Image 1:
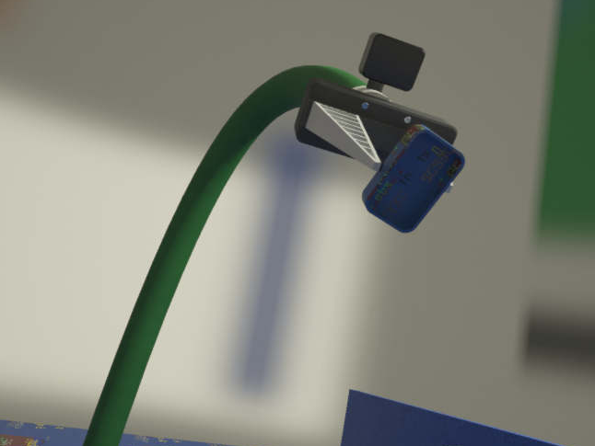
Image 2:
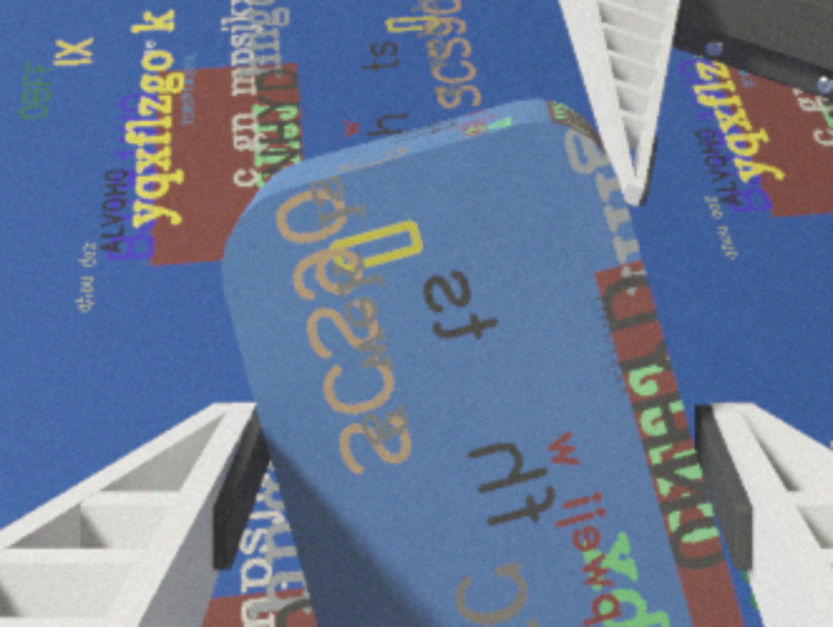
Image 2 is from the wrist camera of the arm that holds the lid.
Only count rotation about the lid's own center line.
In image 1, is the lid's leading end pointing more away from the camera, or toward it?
Toward
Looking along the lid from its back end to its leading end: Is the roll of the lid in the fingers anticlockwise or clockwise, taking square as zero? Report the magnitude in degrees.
Anticlockwise, 16°
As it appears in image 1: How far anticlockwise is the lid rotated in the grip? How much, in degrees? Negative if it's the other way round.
-16
